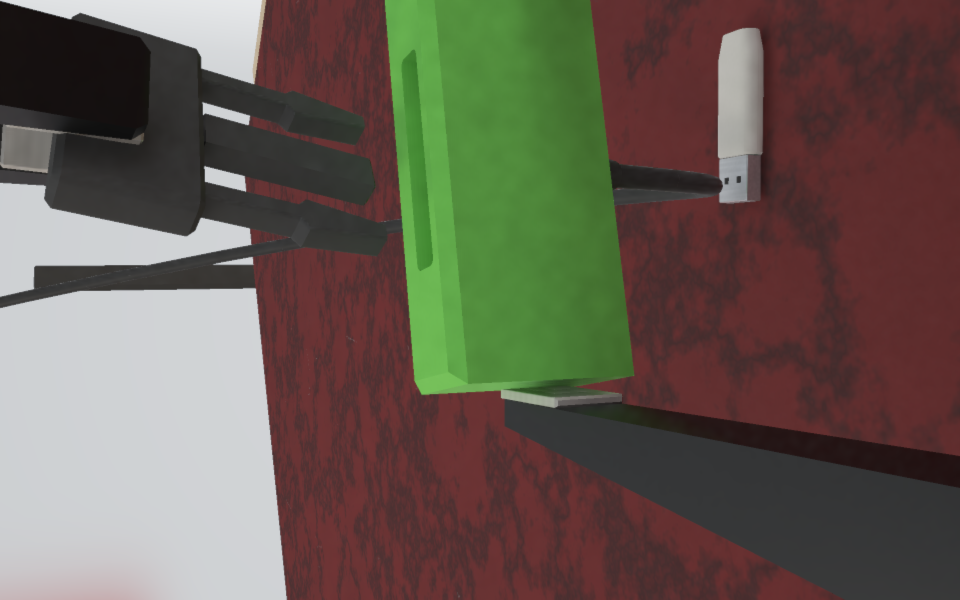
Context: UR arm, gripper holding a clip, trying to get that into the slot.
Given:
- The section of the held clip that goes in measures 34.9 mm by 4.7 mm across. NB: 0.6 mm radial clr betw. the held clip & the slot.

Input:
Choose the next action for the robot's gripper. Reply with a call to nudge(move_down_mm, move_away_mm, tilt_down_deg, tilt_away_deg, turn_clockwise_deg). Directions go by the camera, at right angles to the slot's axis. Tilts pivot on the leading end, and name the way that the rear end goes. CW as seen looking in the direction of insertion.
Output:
nudge(-4.4, -11.0, 10, -1, 30)
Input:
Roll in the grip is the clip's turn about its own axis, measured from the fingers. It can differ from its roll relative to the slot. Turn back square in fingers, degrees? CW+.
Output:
+30°
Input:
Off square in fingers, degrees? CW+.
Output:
-30°
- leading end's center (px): [369, 182]
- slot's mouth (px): [416, 159]
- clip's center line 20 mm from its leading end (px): [254, 152]
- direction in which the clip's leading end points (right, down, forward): [0.85, 0.18, 0.49]
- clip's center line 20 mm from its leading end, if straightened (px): [252, 174]
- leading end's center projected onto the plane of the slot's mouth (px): [388, 184]
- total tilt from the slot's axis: 10°
